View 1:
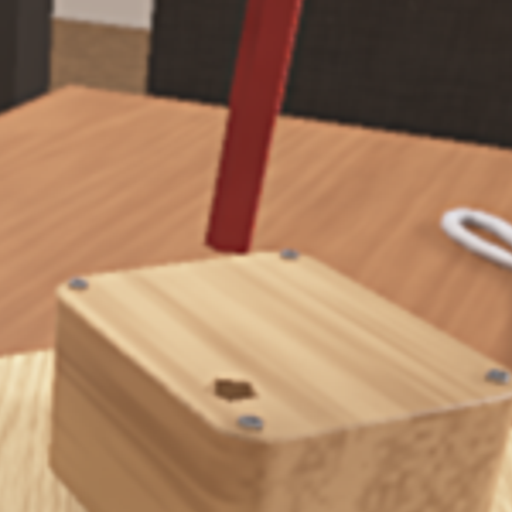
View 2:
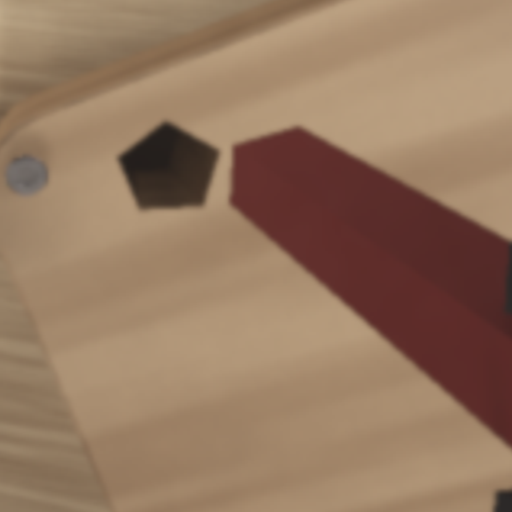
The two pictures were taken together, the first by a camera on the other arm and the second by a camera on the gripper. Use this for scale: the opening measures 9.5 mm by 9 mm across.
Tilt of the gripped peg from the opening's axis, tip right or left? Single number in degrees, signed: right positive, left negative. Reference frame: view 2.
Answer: -6.3
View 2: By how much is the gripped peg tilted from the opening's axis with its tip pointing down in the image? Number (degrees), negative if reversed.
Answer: -5.2
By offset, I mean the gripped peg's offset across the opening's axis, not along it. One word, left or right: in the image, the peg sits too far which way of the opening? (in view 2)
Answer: right
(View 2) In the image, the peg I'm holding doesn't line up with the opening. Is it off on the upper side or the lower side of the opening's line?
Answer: upper
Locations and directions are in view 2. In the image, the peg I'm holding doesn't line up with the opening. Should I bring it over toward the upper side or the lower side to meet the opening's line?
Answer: lower
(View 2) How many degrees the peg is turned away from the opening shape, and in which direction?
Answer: 22.7° clockwise
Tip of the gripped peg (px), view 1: [228, 249]
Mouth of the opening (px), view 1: [231, 389]
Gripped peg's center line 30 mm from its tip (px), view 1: [264, 65]
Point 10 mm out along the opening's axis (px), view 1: [238, 336]
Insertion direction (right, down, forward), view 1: [-0.02, 0.89, 0.46]
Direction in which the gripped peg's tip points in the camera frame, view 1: [-0.11, 0.93, 0.36]
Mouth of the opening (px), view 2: [168, 169]
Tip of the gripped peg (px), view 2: [277, 174]
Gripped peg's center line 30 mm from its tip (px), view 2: [426, 277]
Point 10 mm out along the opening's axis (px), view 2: [179, 180]
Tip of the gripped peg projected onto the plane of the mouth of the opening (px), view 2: [234, 147]
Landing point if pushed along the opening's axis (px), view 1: [213, 374]
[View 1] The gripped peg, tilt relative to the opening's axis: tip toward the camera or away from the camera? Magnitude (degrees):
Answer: Toward, 7.1 degrees
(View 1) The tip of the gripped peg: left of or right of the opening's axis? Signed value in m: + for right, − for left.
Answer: -0.0033
